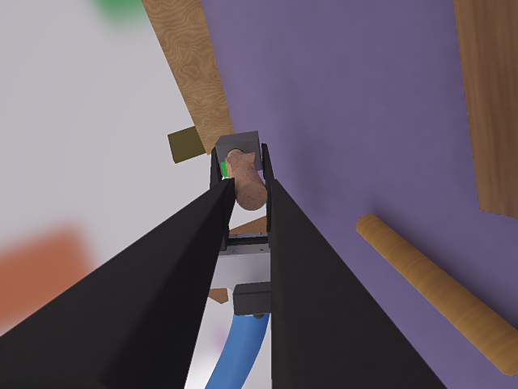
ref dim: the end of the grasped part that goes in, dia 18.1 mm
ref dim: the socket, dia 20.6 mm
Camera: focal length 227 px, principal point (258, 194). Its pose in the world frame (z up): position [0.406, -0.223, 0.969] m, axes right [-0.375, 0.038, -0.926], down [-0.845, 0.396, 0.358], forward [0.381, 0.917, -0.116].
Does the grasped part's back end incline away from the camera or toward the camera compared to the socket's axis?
toward
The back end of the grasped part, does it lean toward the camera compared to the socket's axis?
yes
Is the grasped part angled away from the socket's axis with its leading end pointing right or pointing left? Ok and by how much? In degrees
9° left
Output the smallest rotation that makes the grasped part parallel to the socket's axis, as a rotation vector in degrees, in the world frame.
[-6, 7, 2]
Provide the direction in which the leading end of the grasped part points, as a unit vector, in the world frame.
[0.75, 0.66, -0.06]
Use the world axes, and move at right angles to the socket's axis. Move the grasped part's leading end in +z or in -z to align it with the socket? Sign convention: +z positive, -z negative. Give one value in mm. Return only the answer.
0.3
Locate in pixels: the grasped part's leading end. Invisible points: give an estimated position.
(235, 157)
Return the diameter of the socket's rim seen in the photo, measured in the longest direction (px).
20
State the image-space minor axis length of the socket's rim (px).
19
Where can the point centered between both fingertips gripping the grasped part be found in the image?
(251, 190)
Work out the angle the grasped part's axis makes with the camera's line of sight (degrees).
16
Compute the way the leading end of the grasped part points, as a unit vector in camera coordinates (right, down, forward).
[-0.20, -0.40, 0.90]
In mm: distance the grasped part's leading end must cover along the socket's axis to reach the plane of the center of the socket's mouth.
Can't tell exactly from this far: roughly 0 to 17 mm. A closer look would settle it.
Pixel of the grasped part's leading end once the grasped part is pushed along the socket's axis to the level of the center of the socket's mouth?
(236, 156)
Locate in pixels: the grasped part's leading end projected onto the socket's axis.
(236, 159)
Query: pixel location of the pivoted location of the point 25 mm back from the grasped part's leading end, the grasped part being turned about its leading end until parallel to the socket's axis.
(234, 165)
